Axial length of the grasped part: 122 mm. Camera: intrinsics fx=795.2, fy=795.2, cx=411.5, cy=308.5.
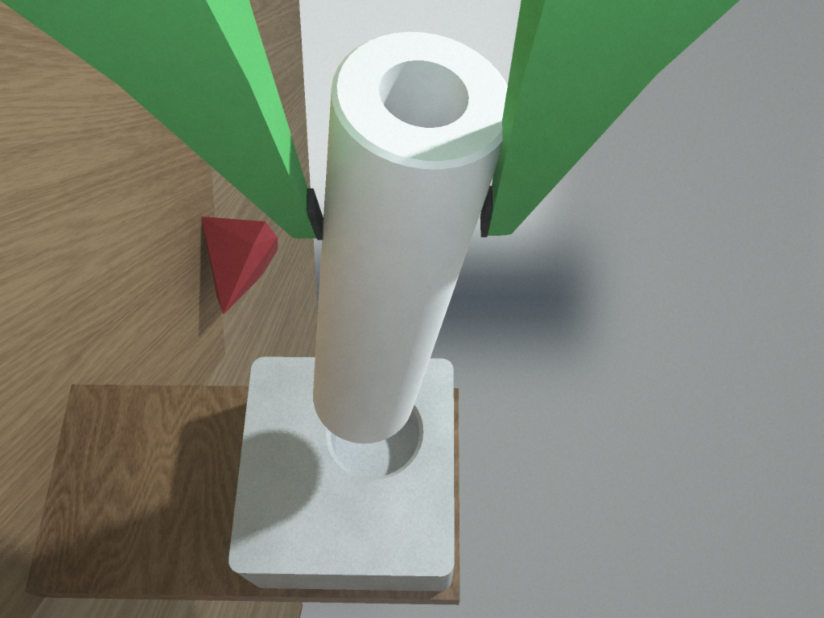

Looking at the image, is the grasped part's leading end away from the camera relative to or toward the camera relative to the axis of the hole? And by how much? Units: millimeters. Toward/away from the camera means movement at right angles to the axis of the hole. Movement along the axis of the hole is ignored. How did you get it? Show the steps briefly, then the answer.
Tip at [363, 395], hole at [374, 431]
Gap along the axis ≈ 37.3 mm
Pushed straight in, it lands at [372, 434]
Its miss has a component of 2.2 px toward the camera
Scale that way ≈ 2.88 px/mm
Offset = 2.2 / 2.88 = 0.8 mm
=> Toward, 0.8 mm

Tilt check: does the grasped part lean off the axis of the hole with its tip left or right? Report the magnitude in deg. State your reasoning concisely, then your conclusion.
Tip at [363, 395]
50 mm back along its center line: [380, 312]
If it were straight, that would be at [346, 321]
The difference has a component of 34.8 px right
At about 4.24 px/mm, that's 34.8 / 4.24 = 8.2 mm
Its tail end leans asin(8.2 / 50) = 9° that way, so its tip points left
=> Left, 9°

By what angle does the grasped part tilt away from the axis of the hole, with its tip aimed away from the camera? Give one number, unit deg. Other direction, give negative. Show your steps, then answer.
Tip at [363, 395]
50 mm back along its center line: [380, 312]
If it were straight, that would be at [346, 321]
The difference has a component of 3.3 px away from the camera
At about 3.8 px/mm, that's 3.3 / 3.8 = 0.9 mm
Its tail end leans asin(0.9 / 50) = 1° that way, so its tip points toward the camera
=> -1

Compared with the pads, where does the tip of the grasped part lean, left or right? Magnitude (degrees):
Left, 9°

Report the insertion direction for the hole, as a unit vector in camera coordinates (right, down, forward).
[0.02, 0.44, 0.90]

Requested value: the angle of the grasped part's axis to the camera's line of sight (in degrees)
24°

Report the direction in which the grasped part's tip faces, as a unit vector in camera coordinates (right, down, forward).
[-0.13, 0.49, 0.86]

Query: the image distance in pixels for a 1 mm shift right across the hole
3.0
